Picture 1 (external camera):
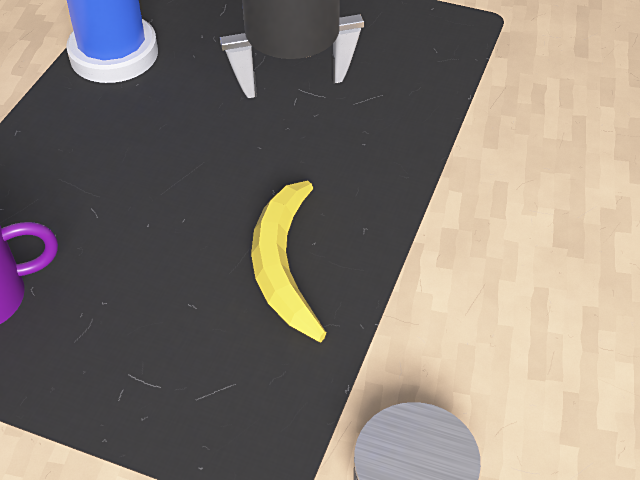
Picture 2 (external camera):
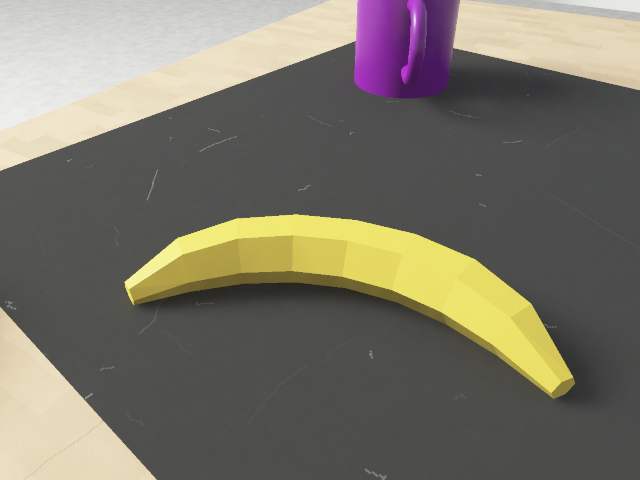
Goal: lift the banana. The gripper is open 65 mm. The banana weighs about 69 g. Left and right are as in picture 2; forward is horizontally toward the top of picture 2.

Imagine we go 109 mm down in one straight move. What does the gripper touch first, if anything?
The table
